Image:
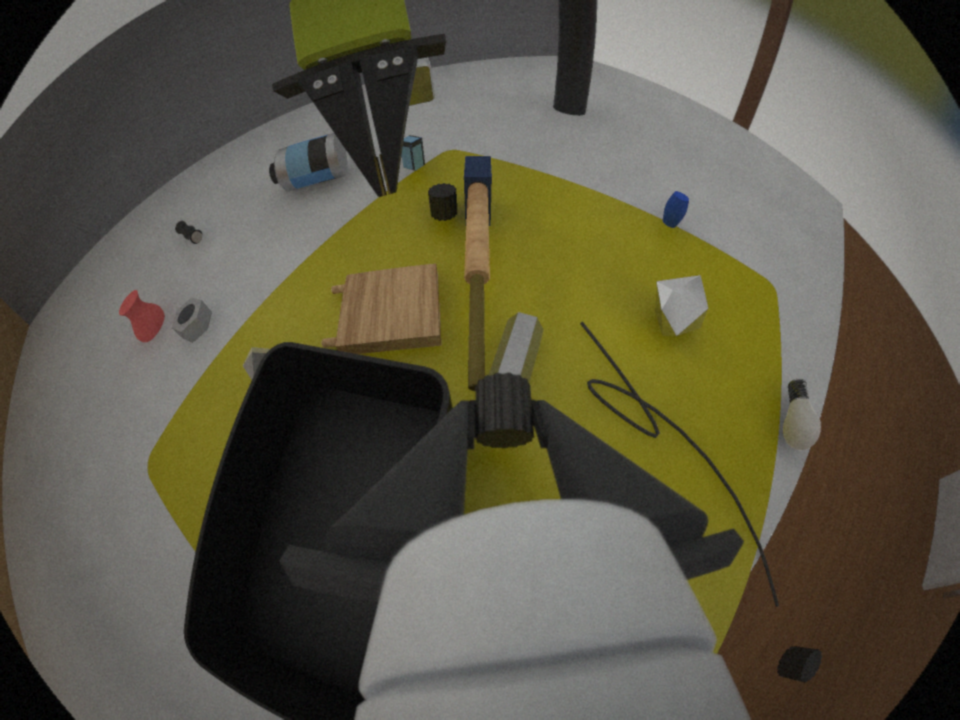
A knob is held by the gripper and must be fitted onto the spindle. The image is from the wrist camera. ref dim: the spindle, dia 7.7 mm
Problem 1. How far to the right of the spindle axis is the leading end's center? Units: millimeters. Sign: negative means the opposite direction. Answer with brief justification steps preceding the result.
Leading end at x=502, y=386, spindle at x=476, y=388
Gap along the axis ≈ 1.6 mm
Pushed straight on, it lands at x=502, y=383
Its miss has a component of 26.4 px to the right
Scale that way ≈ 2.29 px/mm
Offset = 26.4 / 2.29 = 11.5 mm
So: +11.5
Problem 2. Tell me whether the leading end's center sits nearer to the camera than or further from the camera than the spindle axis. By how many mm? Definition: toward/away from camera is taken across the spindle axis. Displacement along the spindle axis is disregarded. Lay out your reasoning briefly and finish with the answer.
Leading end at x=502, y=386, spindle at x=476, y=388
Gap along the axis ≈ 1.6 mm
Pushed straight on, it lands at x=502, y=383
Its miss has a component of 5.0 px nearer to the camera
Scale that way ≈ 0.96 px/mm
Offset = 5.0 / 0.96 = 5.2 mm
So: Nearer, 5.2 mm
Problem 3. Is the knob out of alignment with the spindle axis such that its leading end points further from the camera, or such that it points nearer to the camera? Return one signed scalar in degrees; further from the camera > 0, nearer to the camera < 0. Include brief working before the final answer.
If it were straight, the knob would be seen about 65° from end-on
It's seen about 61° from end-on
Its back end leans 65 - 61 = 4° nearer to the camera, so its leading end points further from the camera
So: +4
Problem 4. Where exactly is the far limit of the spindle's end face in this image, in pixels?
x=476, y=391
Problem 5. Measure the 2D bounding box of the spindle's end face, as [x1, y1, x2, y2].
[469, 385, 483, 391]
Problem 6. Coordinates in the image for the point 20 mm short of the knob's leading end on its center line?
x=504, y=430
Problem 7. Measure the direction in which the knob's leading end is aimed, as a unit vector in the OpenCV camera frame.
[0.00, -0.83, 0.55]
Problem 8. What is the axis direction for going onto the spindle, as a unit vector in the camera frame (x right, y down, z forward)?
[0.00, -0.87, 0.49]
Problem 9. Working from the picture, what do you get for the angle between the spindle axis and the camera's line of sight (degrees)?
66°
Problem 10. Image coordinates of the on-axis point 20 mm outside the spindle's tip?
x=476, y=431
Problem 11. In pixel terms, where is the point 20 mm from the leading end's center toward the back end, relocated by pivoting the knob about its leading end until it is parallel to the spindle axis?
x=504, y=431
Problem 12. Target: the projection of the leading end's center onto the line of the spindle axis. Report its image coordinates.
x=476, y=391
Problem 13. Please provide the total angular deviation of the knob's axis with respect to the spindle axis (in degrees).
4°
